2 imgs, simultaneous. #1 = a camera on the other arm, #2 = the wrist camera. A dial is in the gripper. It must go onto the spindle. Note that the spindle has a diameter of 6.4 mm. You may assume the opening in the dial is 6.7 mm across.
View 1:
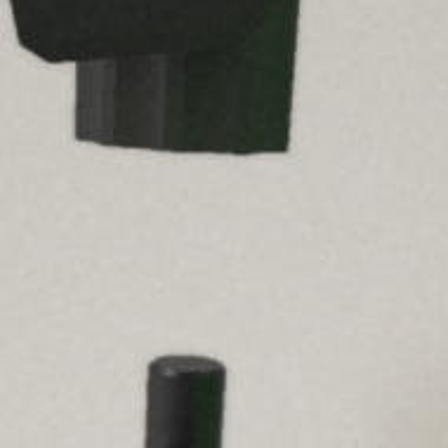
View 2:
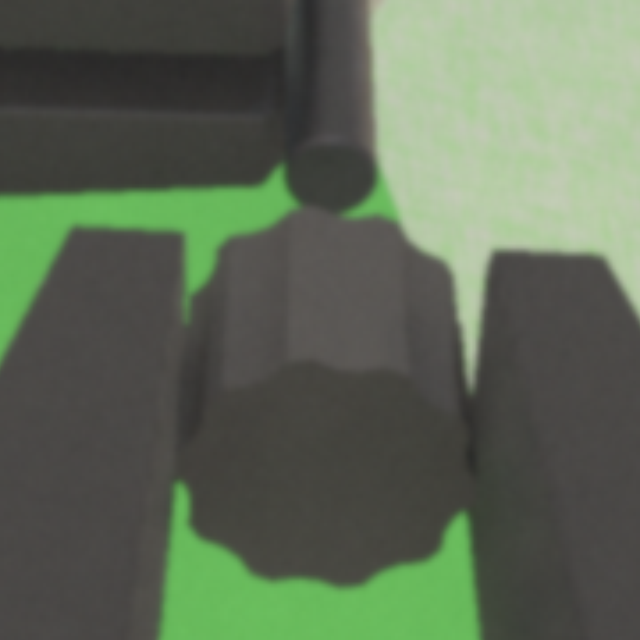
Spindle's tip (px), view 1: (187, 362)
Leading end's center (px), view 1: (183, 143)
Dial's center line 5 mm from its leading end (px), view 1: (186, 73)
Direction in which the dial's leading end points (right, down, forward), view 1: [-0.05, 0.94, 0.35]
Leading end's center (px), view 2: (325, 319)
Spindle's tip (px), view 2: (331, 178)
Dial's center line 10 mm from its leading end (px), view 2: (326, 431)
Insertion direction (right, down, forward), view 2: [-0.01, -0.56, 0.83]
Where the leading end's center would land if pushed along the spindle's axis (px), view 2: (324, 163)
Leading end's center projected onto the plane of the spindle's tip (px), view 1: (172, 363)
